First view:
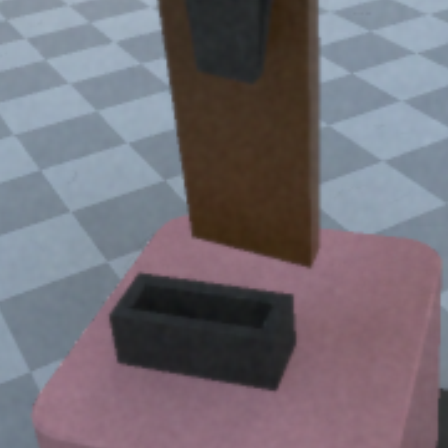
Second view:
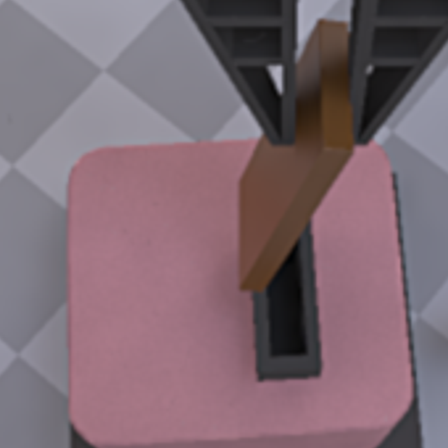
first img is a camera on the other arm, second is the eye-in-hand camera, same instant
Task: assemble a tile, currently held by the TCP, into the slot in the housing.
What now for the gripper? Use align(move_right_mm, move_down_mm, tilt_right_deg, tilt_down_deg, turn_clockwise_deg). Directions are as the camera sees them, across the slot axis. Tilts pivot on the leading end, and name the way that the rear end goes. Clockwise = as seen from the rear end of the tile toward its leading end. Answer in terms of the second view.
align(5.7, 7.1, -14, 7, -4)
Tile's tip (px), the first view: (255, 243)
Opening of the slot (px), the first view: (201, 304)
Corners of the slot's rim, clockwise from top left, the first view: (146, 283), (273, 301), (261, 327), (129, 307)
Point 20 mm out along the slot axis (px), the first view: (186, 190)
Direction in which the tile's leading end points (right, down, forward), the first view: [0.05, 0.74, 0.67]
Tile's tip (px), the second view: (249, 236)
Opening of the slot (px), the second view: (284, 293)
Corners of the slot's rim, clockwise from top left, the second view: (263, 234), (298, 232), (307, 354), (270, 356)
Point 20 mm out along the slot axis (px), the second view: (286, 260)
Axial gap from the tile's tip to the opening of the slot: 8.5 mm
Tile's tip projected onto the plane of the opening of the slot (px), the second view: (250, 251)
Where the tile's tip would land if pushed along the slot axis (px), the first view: (259, 289)
